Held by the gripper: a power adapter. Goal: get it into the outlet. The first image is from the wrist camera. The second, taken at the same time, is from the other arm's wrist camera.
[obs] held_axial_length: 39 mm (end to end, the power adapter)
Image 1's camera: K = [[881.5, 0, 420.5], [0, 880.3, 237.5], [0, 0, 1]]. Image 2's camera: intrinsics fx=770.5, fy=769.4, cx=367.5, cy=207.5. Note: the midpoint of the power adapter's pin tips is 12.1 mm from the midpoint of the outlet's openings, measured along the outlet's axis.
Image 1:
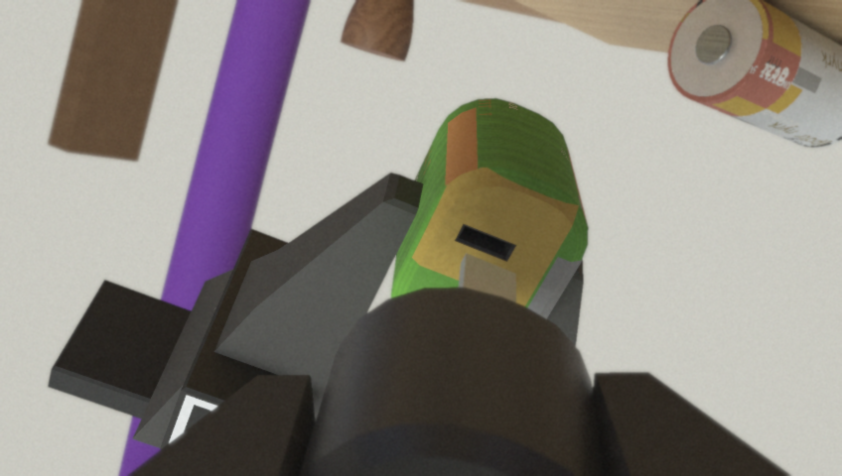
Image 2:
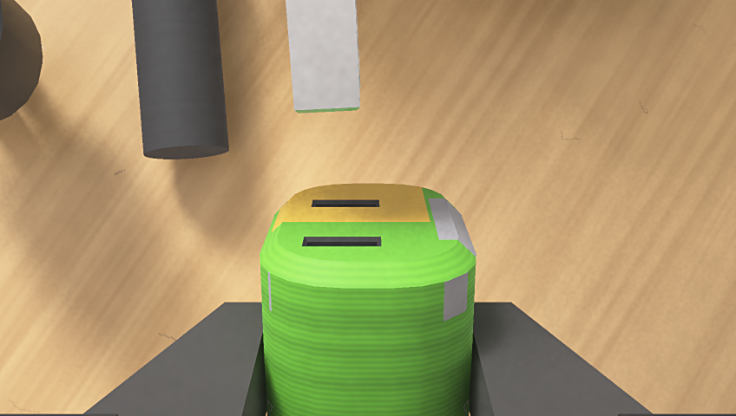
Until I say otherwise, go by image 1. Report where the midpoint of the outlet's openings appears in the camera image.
(465, 280)

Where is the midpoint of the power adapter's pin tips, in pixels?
(465, 308)

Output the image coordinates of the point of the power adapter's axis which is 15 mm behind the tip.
(459, 385)

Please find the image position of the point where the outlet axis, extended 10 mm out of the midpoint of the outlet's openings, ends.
(465, 323)

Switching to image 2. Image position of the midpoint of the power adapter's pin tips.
(330, 100)

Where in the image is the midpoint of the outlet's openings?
(344, 221)

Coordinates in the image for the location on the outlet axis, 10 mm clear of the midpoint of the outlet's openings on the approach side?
(343, 126)

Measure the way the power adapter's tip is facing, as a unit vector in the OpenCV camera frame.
[0.05, 0.95, 0.29]

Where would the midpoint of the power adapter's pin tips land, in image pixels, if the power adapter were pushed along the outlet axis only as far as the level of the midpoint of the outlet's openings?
(331, 211)

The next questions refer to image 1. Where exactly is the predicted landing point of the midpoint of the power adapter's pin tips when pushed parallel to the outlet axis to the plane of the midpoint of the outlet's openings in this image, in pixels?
(465, 257)

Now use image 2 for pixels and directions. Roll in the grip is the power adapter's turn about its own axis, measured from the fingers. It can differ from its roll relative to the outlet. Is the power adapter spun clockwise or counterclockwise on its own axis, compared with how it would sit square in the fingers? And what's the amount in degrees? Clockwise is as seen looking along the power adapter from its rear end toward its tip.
24.4 degrees clockwise

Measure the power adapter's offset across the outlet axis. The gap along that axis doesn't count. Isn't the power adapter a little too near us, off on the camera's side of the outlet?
No

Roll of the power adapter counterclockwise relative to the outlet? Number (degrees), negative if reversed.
0.5

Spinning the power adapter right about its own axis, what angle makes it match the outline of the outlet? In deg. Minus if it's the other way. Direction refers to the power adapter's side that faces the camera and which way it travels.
-0.5

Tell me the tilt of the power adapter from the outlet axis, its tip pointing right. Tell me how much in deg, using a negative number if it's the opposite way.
2.8

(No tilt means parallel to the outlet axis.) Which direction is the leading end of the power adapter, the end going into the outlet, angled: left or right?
right

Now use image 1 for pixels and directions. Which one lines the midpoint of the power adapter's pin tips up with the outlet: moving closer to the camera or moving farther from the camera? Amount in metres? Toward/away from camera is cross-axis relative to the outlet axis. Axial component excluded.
0.0036 m farther

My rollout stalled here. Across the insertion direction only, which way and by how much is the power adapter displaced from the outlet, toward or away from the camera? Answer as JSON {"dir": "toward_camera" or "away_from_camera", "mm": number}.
{"dir": "toward_camera", "mm": 3.6}

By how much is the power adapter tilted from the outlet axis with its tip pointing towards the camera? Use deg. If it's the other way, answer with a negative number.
-1.3
